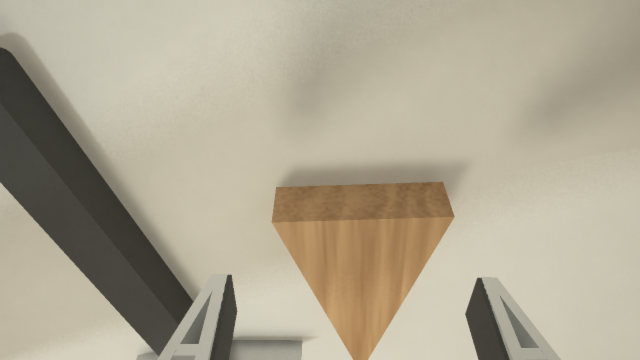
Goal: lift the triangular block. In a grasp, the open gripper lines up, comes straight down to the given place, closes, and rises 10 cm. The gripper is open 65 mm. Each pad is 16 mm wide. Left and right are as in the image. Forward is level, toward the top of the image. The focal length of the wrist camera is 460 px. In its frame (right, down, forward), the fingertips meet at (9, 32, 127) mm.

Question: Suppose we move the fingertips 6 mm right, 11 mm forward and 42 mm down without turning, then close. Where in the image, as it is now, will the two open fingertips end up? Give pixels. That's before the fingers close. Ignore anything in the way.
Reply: (267, 171) and (462, 174)

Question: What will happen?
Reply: The fingers miss it, and close on air.
